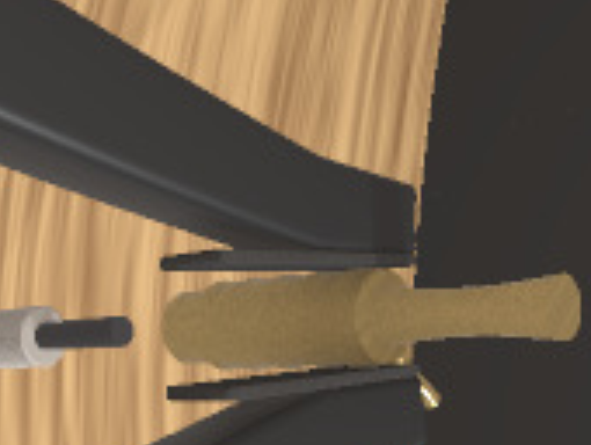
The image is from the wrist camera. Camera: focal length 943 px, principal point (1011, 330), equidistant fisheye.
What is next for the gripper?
It's lined up and straight, so guide it straight on.
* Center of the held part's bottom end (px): (187, 327)
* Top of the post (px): (122, 331)
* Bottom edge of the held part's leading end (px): (189, 363)
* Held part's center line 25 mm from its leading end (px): (278, 322)
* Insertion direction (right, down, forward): [-1.00, 0.03, 0.07]
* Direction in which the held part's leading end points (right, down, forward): [-1.00, 0.03, 0.07]
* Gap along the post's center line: 22 mm
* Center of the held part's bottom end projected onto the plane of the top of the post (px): (122, 331)
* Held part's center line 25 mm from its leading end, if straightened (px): (278, 322)
